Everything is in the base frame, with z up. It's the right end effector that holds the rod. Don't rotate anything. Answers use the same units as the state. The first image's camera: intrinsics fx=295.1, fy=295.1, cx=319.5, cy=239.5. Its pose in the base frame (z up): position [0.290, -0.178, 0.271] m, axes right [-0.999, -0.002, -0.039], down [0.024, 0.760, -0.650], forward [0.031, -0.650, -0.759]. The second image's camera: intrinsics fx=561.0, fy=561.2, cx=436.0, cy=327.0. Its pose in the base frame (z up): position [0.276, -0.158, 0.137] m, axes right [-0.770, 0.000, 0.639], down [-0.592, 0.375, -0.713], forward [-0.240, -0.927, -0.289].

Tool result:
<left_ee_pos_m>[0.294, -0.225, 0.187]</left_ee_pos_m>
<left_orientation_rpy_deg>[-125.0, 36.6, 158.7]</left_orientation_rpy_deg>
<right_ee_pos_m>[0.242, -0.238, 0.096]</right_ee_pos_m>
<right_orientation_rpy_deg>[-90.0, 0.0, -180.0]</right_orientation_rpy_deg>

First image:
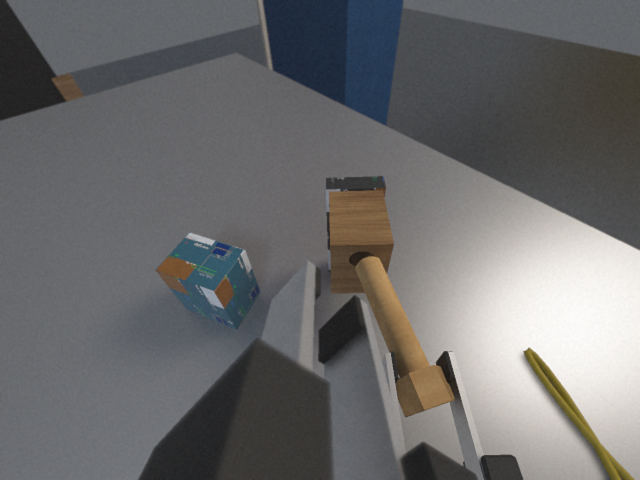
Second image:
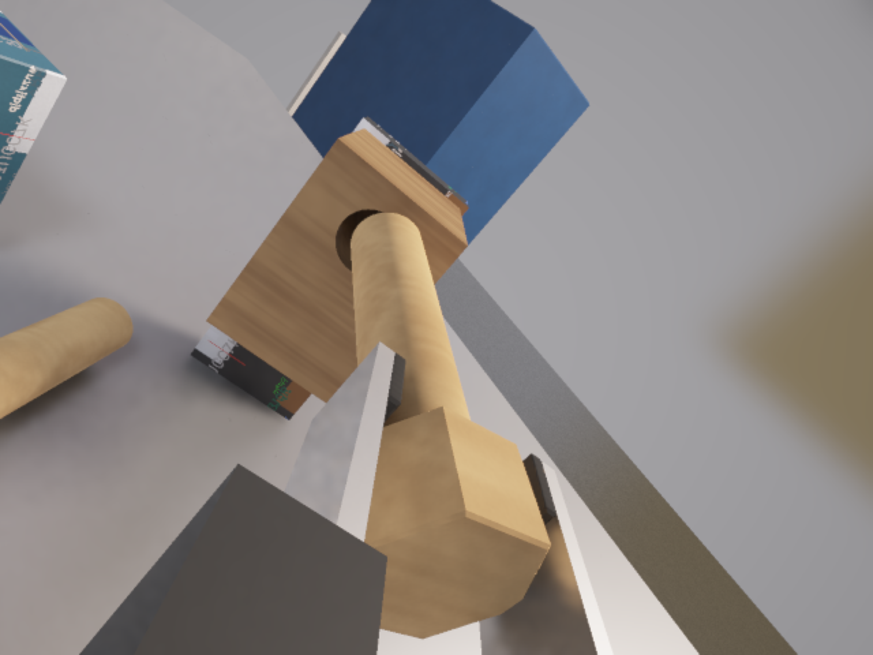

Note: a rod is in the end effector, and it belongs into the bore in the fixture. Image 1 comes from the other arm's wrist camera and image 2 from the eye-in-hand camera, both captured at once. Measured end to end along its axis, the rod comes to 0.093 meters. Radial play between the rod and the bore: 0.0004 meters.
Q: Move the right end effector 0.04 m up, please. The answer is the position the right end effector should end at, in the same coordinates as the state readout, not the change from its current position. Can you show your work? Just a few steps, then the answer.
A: Now at [0.242, -0.238, 0.096]
Move by [0.000, 0.000, 0.040]
x: 0.242 + 0.000 = 0.242
y: -0.238 + 0.000 = -0.238
z: 0.096 + 0.040 = 0.136
So: [0.242, -0.238, 0.136]
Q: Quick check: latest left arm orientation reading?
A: [-125.0, 36.6, 158.7]
